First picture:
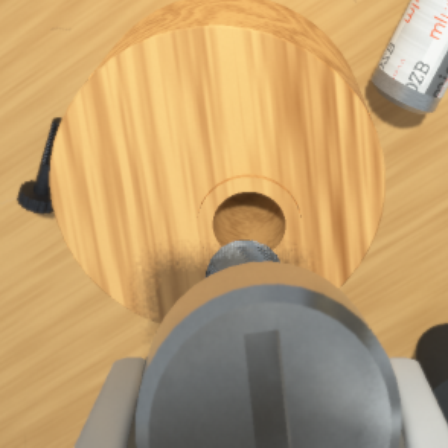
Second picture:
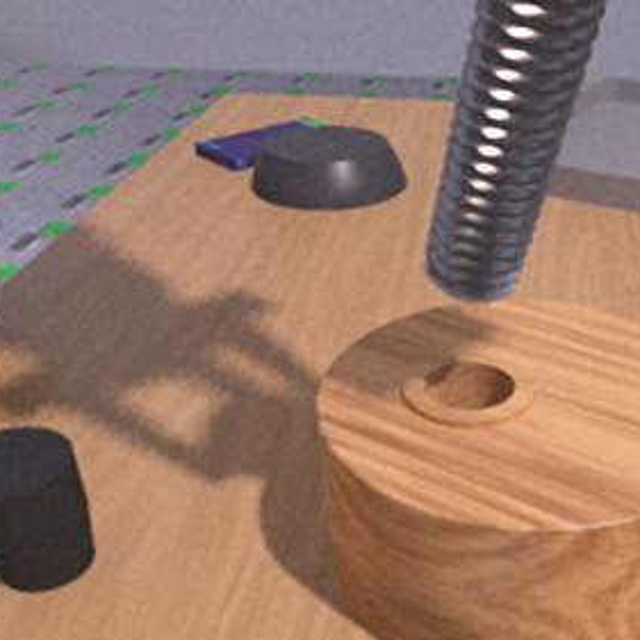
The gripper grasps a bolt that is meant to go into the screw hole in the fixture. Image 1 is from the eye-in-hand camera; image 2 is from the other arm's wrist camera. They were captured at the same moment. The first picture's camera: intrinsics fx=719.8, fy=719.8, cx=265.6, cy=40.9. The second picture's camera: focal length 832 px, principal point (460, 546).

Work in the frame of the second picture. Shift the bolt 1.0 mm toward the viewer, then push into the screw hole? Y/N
No. Swing the bolt's rear end 11° to the left and 15° away from the viewer, pivoting on its tip. Then make that move, and slide it straight in.
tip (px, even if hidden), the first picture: (244, 278)
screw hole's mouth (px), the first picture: (249, 225)
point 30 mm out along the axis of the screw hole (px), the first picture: (246, 286)
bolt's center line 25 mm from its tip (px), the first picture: (249, 309)
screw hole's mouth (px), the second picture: (469, 385)
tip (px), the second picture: (470, 272)
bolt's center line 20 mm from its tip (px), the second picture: (493, 184)
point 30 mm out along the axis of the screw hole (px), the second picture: (471, 252)
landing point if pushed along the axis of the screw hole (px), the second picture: (468, 382)
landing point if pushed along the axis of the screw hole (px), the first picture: (246, 227)

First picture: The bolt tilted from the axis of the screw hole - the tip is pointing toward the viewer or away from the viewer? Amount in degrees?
away, 18°

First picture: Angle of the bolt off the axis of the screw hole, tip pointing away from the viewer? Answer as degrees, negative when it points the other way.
18

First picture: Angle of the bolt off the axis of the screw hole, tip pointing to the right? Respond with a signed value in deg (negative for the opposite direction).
-4

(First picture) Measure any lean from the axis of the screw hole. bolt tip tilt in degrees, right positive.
-4
